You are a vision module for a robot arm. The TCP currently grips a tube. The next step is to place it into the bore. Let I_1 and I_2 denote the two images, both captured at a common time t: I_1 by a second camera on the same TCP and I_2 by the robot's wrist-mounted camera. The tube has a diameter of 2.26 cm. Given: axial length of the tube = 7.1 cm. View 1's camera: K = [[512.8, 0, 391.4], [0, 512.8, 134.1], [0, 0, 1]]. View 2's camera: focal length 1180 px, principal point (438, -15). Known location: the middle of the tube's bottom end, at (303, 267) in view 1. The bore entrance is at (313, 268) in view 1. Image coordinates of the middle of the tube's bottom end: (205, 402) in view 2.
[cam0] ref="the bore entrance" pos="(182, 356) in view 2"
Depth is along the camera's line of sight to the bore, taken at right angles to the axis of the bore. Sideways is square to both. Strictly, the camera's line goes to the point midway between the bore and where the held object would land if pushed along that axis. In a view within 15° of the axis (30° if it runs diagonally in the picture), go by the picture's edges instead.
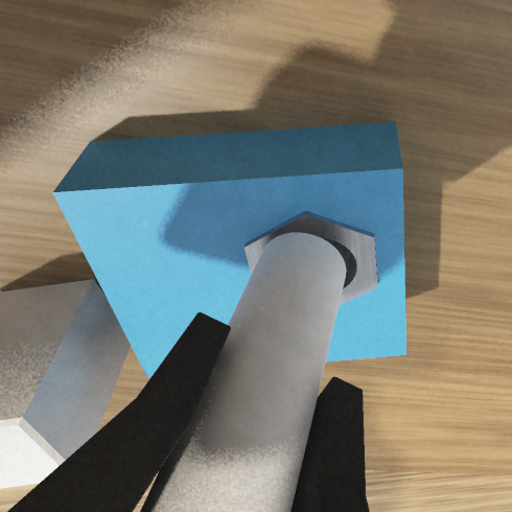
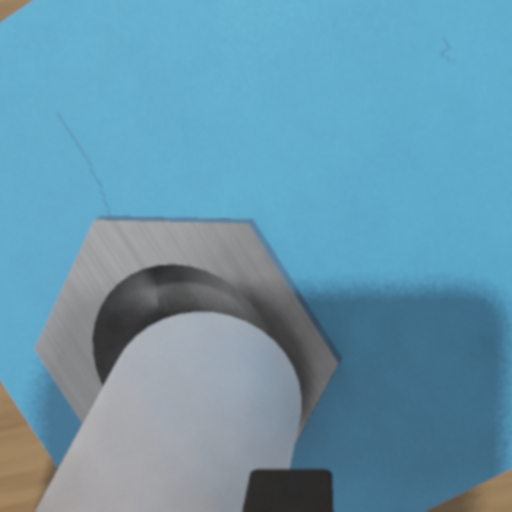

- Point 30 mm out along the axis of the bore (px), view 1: (307, 371)
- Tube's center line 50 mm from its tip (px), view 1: (235, 464)
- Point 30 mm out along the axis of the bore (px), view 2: (55, 501)
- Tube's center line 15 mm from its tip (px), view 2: (177, 477)
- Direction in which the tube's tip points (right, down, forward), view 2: [0.00, -0.18, 0.98]
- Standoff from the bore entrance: 4 mm
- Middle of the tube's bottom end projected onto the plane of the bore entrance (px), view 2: (218, 385)
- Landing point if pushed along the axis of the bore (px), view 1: (304, 255)
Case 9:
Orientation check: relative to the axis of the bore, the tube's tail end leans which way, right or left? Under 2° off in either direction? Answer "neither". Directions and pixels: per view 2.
Right
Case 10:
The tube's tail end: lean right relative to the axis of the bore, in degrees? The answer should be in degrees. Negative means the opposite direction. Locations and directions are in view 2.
9
